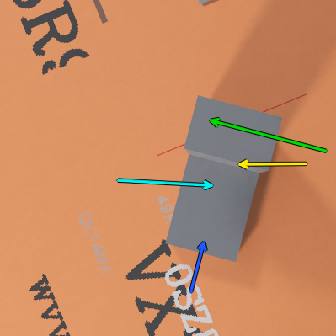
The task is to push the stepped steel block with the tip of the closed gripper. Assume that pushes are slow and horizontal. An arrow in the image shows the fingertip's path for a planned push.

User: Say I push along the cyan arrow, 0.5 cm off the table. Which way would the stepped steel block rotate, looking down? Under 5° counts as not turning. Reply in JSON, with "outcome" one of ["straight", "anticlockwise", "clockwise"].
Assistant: {"outcome": "anticlockwise"}
